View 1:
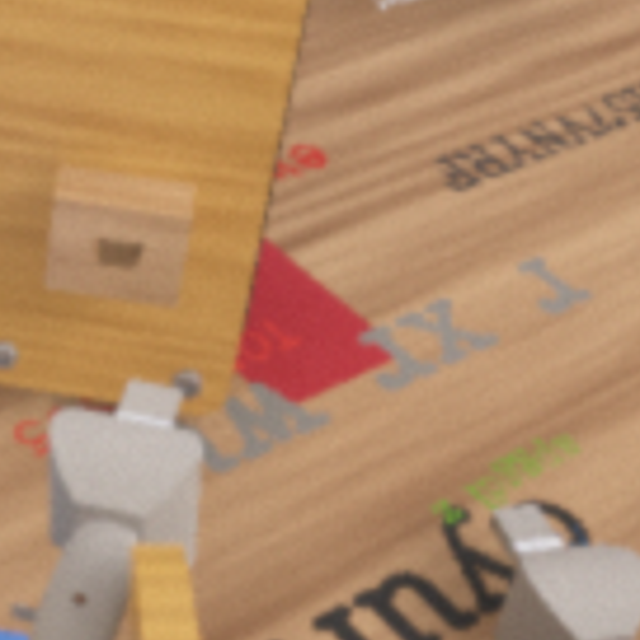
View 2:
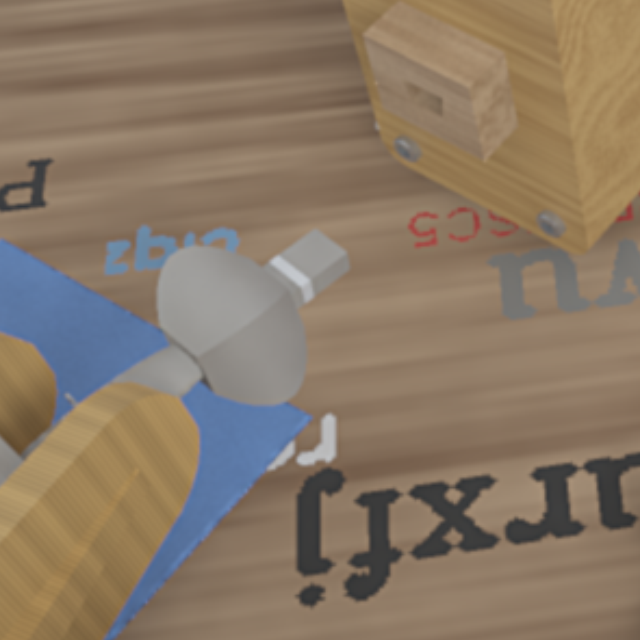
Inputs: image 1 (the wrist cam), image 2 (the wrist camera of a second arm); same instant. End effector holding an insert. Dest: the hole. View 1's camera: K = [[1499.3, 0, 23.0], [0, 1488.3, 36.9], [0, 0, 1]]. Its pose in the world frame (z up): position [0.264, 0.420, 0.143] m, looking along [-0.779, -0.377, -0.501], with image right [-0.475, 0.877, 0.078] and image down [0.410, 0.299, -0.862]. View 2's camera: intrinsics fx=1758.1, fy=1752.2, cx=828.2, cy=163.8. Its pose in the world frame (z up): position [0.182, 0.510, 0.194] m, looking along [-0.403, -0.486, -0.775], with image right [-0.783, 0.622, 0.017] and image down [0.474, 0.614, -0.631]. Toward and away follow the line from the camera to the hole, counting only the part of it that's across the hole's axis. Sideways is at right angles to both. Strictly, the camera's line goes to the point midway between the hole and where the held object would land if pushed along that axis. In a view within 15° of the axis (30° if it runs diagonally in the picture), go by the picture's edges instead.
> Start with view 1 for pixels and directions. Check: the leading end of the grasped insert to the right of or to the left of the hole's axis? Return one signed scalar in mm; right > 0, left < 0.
6
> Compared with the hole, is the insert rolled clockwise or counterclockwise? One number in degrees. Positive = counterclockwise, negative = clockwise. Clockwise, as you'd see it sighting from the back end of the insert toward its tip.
5.3
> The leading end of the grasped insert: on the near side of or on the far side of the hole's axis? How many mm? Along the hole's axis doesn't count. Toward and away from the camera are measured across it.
0 mm
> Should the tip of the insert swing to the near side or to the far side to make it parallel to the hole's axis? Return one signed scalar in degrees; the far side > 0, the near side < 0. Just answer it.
-1.3
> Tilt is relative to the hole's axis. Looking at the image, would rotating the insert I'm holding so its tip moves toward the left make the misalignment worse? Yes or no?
No
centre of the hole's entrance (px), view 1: (116, 253)
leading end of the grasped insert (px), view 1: (156, 396)
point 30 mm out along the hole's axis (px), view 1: (90, 433)
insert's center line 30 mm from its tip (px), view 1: (79, 615)
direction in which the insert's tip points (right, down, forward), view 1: [0.30, -0.44, 0.85]
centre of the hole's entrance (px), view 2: (424, 98)
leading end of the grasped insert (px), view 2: (335, 249)
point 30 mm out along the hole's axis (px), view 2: (251, 267)
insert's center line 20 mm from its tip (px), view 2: (188, 359)
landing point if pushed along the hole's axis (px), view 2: (464, 118)
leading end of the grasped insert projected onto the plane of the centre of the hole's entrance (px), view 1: (169, 261)
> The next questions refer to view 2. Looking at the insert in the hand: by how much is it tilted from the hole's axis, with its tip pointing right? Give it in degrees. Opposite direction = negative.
8.3
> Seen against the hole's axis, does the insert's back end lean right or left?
left
